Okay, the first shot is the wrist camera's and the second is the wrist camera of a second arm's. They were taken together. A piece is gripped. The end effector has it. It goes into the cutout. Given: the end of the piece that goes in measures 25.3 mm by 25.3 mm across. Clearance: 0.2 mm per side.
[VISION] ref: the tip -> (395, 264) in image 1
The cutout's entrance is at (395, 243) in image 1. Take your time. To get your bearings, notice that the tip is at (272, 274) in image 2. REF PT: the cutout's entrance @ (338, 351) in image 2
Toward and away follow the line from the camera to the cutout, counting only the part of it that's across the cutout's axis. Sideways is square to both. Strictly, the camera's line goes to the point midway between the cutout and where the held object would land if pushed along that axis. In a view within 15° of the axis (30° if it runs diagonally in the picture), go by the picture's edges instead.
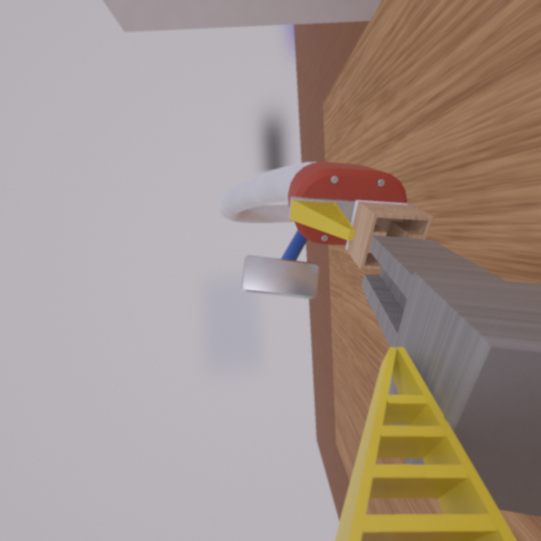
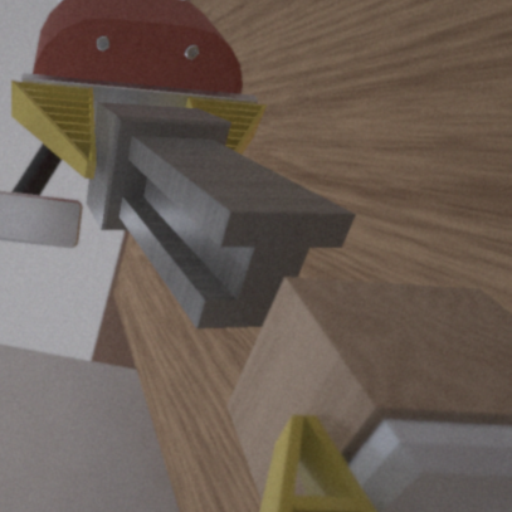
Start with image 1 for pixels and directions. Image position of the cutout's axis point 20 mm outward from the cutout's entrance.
(415, 261)

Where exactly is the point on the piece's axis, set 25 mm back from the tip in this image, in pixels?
(416, 287)

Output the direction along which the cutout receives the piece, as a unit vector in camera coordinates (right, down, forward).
[-0.02, -0.46, 0.89]

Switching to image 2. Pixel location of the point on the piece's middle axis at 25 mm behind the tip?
(214, 223)

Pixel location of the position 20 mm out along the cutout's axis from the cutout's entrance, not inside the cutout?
(289, 281)

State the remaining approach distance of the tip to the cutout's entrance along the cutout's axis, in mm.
16.4 mm

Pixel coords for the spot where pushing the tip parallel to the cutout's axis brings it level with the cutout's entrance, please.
(311, 332)

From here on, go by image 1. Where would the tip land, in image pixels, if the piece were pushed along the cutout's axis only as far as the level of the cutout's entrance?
(381, 250)

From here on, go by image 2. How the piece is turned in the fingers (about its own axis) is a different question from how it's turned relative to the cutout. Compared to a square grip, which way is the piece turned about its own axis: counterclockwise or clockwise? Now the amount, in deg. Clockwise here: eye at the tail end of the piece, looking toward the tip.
0°

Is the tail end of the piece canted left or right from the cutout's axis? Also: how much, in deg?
Left, 11°

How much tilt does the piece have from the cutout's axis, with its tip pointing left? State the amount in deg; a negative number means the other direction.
-11

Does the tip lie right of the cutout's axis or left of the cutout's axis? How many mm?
Left, 1.7 mm

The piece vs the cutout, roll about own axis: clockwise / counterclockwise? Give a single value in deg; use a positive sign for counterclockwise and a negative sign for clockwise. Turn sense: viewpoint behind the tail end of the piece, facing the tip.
+1

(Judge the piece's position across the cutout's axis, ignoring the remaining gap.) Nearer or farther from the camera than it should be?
nearer
